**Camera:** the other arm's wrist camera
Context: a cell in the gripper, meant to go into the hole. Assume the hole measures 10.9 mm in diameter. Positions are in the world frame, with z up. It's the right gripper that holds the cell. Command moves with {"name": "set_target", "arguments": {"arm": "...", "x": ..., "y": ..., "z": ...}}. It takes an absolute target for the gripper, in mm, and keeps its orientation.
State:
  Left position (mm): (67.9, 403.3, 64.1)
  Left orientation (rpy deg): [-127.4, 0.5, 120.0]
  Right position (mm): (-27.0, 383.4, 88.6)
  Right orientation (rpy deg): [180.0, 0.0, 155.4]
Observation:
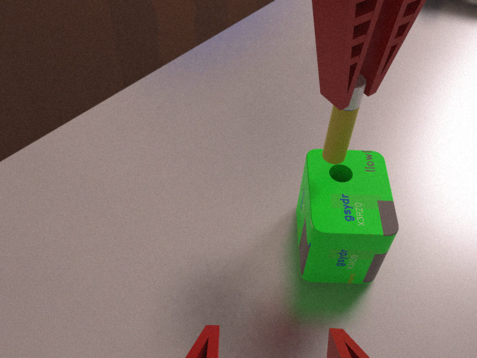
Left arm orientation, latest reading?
[-127.4, 0.5, 120.0]

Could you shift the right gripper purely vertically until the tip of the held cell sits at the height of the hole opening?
{"name": "set_target", "arguments": {"arm": "right", "x": -27.0, "y": 383.4, "z": 79.6}}
